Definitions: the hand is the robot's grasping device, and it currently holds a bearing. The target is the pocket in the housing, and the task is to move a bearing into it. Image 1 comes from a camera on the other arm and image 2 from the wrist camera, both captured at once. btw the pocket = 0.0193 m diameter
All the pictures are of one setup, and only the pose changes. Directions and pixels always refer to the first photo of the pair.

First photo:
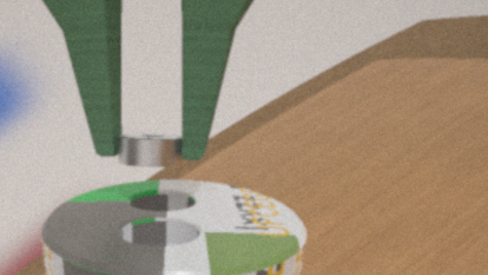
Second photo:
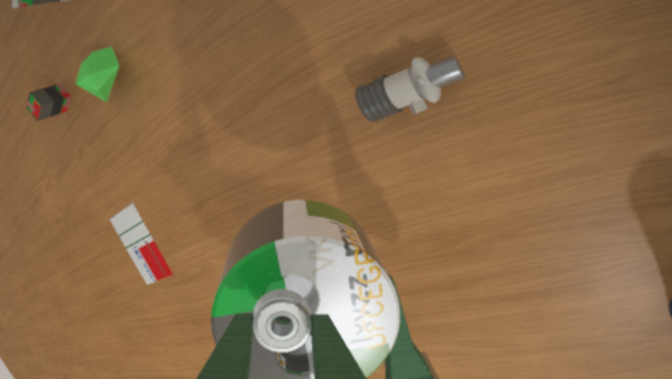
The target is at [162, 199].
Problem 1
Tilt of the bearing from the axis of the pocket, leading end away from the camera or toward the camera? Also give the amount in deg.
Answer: 5.9° toward
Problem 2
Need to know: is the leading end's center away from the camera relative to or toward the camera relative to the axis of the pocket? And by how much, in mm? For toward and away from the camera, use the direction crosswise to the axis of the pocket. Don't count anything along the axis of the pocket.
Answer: 0.8 mm away
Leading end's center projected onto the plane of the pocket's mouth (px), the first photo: [151, 198]

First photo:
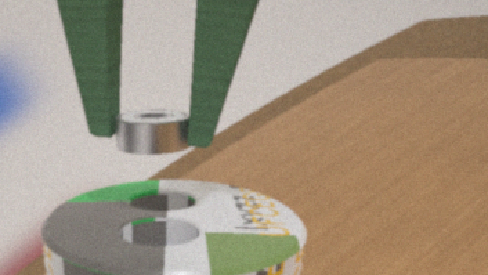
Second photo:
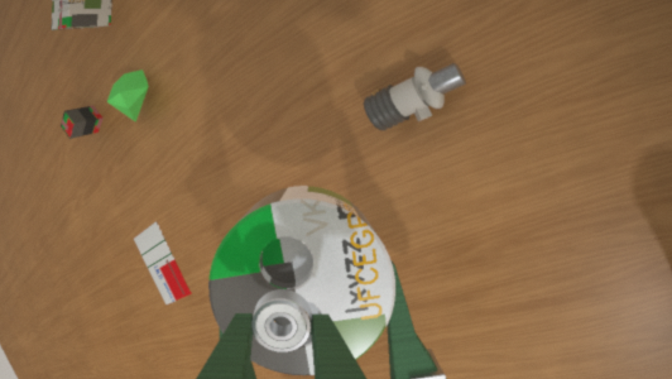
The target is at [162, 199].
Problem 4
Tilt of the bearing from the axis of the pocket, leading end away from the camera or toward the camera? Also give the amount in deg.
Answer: 2.8° away
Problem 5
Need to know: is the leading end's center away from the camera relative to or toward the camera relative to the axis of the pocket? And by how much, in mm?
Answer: 12.0 mm toward
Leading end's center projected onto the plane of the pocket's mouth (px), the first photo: [153, 213]

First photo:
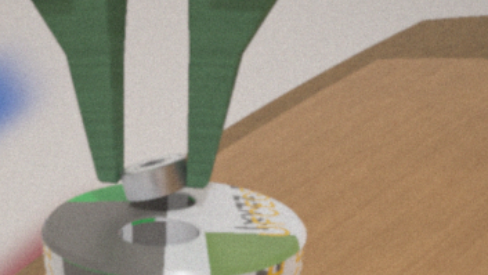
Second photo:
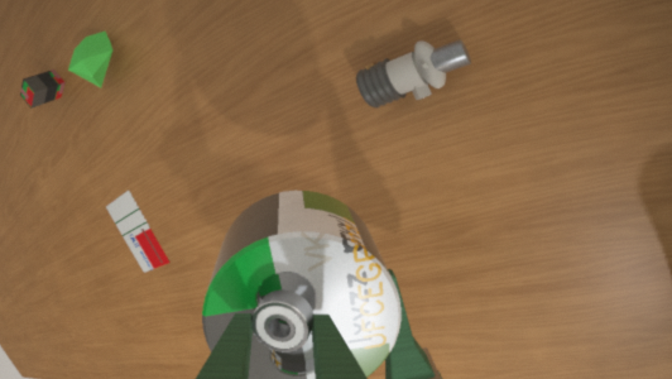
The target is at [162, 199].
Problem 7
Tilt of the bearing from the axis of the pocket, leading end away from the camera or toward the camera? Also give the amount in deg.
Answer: 4.0° toward
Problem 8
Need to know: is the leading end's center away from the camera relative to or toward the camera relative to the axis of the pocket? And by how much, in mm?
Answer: 3.6 mm toward
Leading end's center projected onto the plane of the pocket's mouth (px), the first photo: [159, 203]

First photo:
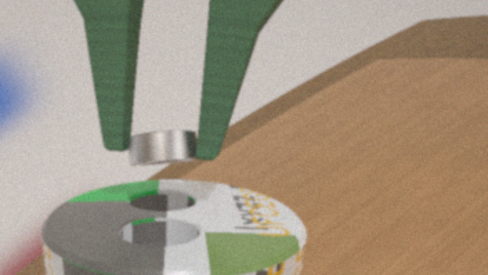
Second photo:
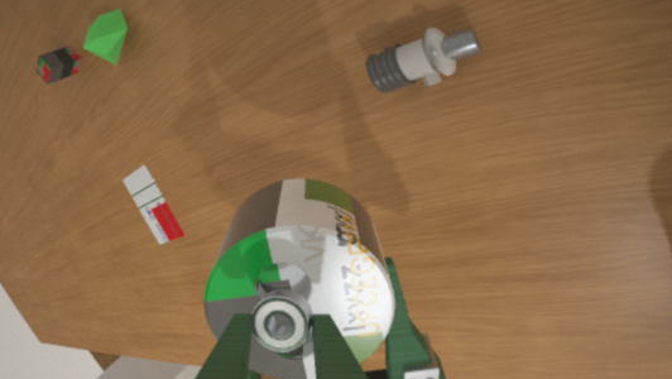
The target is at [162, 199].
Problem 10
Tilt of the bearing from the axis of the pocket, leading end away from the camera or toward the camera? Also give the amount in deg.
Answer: 16.9° toward
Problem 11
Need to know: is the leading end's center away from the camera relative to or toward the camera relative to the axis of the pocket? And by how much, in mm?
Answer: 3.4 mm toward
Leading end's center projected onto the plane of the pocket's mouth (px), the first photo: [164, 203]

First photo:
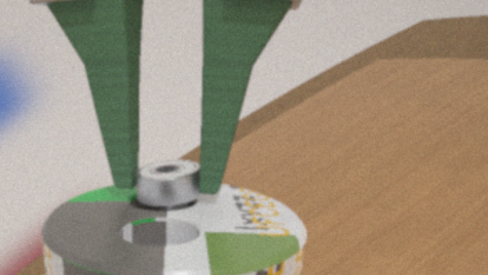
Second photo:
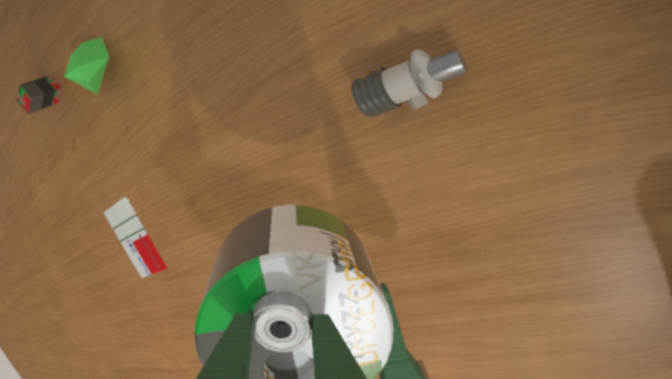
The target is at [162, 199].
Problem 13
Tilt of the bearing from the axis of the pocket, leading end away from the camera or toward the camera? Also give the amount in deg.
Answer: 2.5° away
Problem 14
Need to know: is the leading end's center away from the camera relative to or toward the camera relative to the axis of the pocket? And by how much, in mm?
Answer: 1.4 mm away
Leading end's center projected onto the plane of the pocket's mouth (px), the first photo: [170, 198]

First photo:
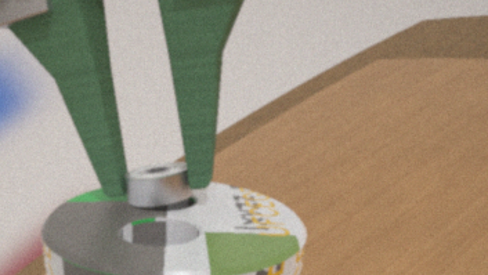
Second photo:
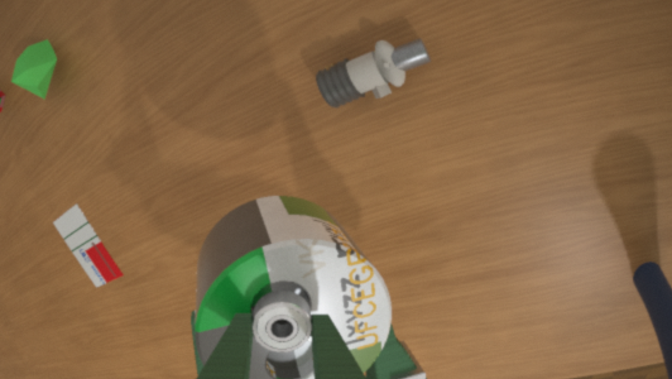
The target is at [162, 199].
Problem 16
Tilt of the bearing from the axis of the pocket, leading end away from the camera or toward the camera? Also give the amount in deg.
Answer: 2.1° toward
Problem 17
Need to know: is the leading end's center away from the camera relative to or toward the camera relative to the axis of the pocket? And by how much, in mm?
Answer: 1.8 mm toward
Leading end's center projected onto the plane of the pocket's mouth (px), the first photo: [161, 201]
